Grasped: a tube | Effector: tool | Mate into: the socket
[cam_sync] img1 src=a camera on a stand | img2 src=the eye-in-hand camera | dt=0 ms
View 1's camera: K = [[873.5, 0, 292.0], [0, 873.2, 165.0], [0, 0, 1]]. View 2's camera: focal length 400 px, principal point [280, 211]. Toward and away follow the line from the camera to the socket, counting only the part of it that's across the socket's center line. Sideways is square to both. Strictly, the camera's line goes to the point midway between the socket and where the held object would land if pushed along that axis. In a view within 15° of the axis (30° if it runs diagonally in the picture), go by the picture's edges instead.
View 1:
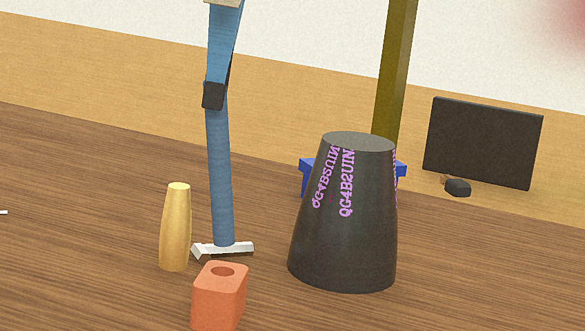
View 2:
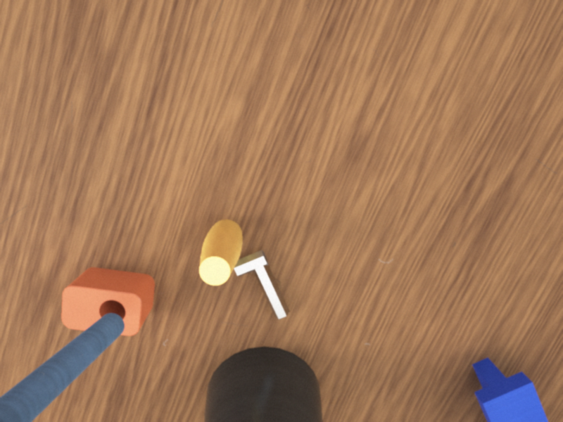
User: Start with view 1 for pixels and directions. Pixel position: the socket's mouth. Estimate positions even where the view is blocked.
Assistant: [222, 271]
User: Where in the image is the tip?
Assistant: [224, 242]
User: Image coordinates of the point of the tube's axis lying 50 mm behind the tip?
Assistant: [219, 162]
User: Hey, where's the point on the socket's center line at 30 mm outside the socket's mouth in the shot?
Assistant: [227, 223]
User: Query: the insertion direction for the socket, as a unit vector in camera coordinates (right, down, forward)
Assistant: [-0.11, 0.95, 0.29]
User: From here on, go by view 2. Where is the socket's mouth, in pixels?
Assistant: [112, 311]
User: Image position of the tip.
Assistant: [111, 325]
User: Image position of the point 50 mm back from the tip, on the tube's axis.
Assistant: [53, 377]
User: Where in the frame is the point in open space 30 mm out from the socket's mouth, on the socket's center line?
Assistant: [88, 343]
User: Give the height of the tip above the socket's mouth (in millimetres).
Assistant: 15.8 mm
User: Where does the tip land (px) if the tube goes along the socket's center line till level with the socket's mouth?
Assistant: [122, 310]
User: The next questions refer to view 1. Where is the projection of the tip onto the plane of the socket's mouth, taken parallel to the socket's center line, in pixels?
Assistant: [221, 267]
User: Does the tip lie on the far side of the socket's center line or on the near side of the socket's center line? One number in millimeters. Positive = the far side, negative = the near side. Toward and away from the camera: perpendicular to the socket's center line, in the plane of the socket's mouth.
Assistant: 5.7
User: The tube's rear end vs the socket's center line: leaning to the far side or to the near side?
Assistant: Near side
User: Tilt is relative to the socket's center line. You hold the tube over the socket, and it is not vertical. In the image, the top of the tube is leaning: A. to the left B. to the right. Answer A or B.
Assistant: A
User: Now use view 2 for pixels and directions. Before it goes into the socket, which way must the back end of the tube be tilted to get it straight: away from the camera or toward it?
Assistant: The back end must be tilted 4.1° away from the camera.
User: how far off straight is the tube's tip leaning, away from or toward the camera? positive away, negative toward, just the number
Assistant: +4.1°
